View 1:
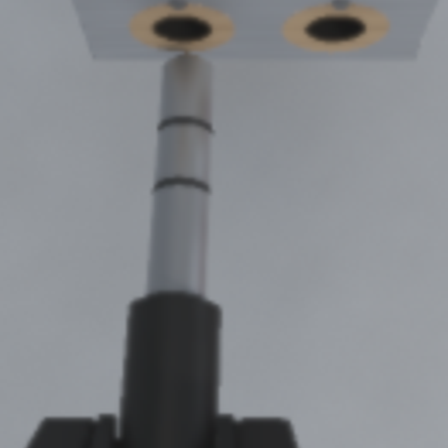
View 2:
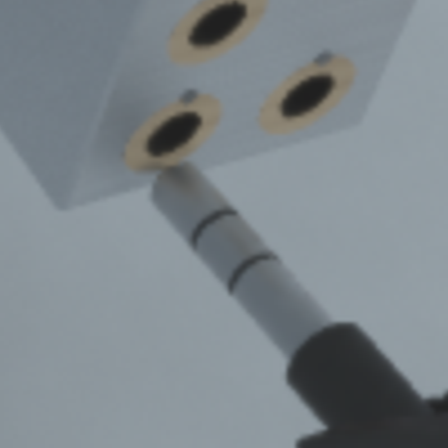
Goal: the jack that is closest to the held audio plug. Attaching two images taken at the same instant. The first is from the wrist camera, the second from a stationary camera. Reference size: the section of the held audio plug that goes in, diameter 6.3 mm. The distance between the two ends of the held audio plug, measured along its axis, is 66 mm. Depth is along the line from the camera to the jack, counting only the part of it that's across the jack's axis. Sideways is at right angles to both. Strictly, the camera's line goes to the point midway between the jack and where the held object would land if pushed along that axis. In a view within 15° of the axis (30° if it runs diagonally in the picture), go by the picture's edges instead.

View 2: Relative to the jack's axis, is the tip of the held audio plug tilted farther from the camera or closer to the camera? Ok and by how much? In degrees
7° farther

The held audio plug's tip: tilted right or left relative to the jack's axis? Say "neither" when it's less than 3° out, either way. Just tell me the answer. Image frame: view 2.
left

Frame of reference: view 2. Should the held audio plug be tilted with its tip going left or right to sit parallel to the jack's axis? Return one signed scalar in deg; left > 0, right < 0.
-4

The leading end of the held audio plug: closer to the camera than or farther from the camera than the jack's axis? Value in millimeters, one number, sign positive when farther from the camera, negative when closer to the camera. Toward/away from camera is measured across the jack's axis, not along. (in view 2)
+5

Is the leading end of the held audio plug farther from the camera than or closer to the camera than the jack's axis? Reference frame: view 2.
farther
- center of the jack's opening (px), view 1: (182,28)
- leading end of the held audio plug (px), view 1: (189,63)
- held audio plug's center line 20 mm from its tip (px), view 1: (180,218)
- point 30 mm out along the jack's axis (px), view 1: (173,292)
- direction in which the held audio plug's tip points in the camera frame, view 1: [0.03, -0.85, 0.52]
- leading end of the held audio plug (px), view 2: (170,179)
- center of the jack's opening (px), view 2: (173,133)
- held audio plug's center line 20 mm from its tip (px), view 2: (272,296)
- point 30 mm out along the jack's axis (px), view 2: (322,336)
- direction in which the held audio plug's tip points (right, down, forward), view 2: [-0.40, -0.63, 0.67]
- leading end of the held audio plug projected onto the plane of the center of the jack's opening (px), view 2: (162,168)
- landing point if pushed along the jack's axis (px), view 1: (189,51)
